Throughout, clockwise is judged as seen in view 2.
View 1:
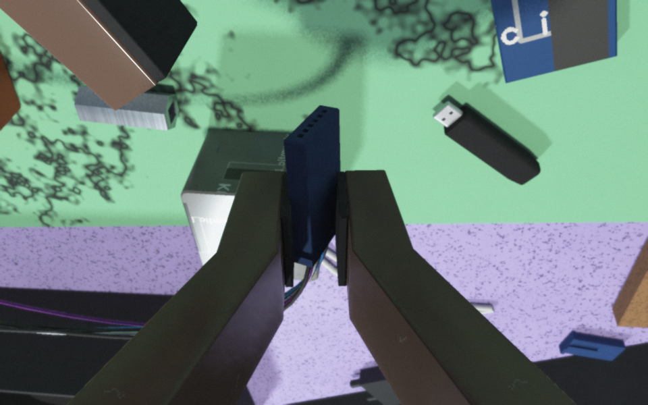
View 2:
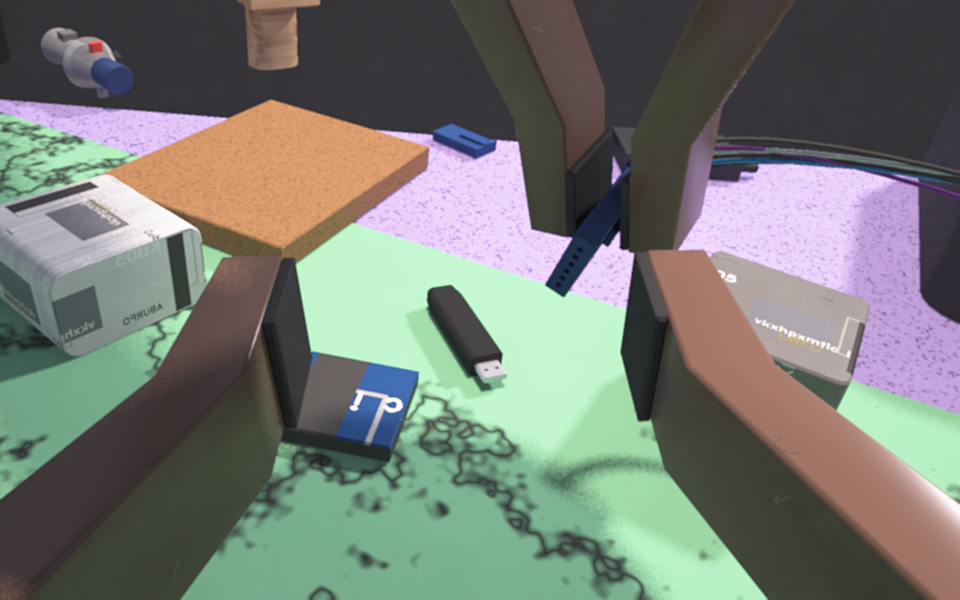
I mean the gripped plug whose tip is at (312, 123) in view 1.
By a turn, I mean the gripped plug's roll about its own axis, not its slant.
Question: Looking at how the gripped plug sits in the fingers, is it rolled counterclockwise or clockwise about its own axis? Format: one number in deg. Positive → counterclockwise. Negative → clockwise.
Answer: -26
